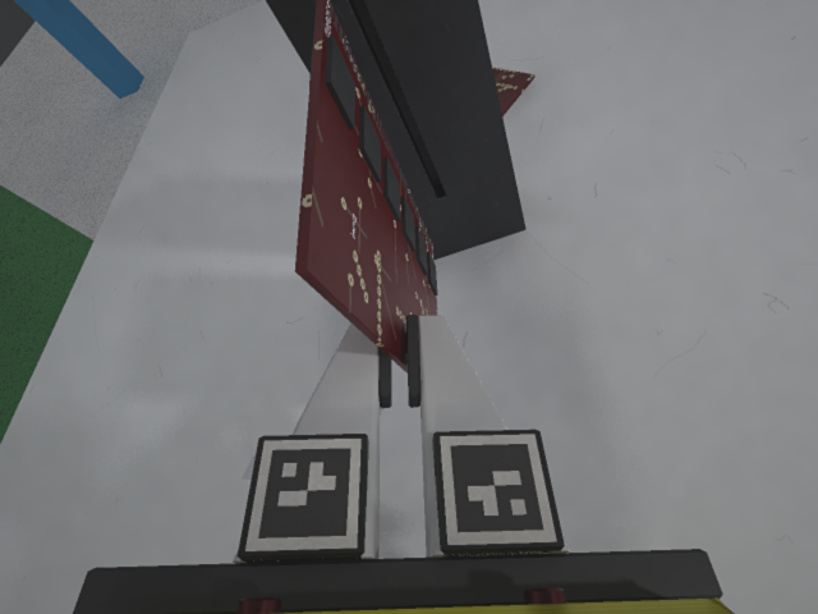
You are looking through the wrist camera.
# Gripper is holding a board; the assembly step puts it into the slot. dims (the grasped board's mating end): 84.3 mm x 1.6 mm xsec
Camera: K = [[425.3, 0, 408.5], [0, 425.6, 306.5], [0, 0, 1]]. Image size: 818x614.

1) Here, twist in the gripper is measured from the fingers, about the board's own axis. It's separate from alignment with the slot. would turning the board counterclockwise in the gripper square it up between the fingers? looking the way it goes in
no
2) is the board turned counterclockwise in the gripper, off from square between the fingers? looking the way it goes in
yes
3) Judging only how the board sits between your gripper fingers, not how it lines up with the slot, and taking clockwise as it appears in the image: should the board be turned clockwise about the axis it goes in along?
Yes
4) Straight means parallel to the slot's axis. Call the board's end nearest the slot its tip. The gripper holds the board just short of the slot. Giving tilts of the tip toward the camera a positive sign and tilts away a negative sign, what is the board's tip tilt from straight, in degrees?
+7°
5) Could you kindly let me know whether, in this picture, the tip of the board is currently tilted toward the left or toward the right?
The tip is tilted toward the right.
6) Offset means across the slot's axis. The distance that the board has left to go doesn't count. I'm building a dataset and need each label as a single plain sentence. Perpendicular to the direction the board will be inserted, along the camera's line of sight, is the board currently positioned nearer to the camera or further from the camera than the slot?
It is positioned further from the camera.
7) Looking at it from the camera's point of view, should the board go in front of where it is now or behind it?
front
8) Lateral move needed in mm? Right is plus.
3.2 mm
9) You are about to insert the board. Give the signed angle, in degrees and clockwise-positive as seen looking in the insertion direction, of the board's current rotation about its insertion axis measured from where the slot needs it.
+5°
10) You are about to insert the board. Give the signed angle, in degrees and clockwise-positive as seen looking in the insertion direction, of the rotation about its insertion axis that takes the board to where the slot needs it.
-5°
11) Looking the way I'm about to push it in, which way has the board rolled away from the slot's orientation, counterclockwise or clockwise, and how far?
Clockwise, 5°.
